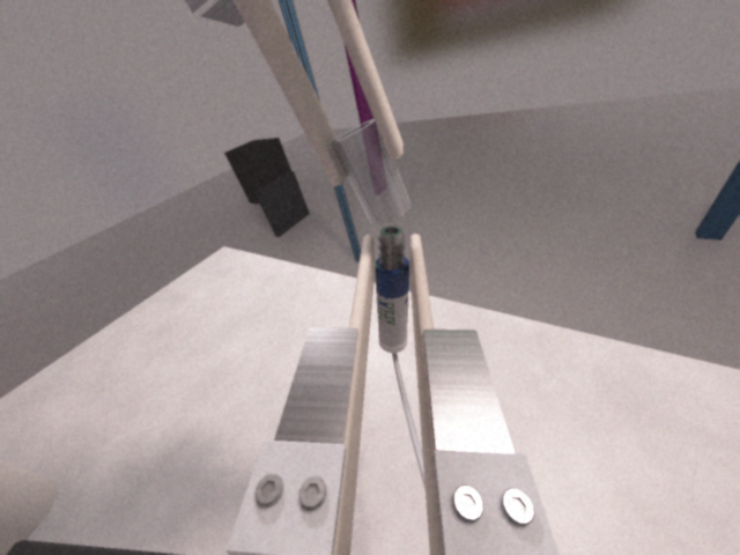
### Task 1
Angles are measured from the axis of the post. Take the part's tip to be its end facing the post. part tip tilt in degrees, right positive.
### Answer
22
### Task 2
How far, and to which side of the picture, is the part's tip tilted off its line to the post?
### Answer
22° to the right
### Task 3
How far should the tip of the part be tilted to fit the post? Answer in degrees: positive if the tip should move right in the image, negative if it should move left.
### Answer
-22°
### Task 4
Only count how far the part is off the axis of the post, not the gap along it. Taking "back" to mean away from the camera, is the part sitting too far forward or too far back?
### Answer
too far forward
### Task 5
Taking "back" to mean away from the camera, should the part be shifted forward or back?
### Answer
back
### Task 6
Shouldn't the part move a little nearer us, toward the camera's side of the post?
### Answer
No
